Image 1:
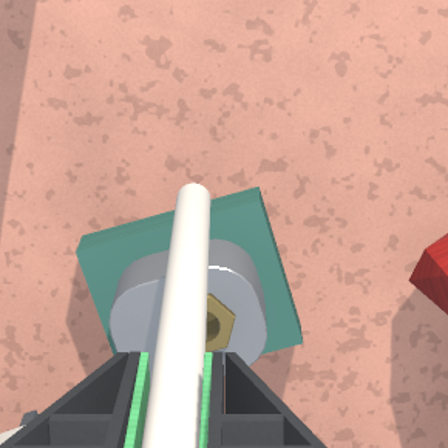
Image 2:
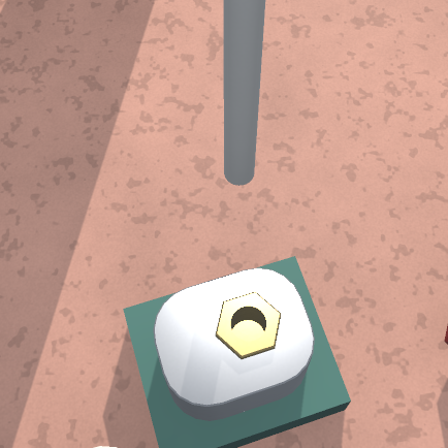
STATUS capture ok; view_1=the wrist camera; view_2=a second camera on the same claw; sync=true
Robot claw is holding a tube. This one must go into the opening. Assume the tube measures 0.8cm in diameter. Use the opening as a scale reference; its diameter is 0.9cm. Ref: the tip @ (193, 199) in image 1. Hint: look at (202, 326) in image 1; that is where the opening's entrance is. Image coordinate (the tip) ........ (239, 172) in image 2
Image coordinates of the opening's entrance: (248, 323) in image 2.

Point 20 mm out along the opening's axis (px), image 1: (199, 364)
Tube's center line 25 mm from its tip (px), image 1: (190, 235)
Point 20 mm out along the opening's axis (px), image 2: (249, 297)
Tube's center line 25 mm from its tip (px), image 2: (240, 118)
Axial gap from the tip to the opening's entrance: 10.2 mm
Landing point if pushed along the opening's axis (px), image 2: (239, 189)
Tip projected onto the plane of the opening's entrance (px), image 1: (195, 185)

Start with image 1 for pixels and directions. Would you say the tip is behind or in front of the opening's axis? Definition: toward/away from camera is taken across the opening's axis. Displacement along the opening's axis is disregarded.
In front

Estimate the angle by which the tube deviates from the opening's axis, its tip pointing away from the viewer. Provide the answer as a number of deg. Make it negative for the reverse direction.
2

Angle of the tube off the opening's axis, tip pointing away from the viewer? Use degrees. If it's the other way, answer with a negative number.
2

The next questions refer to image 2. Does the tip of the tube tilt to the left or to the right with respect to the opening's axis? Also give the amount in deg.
1° left
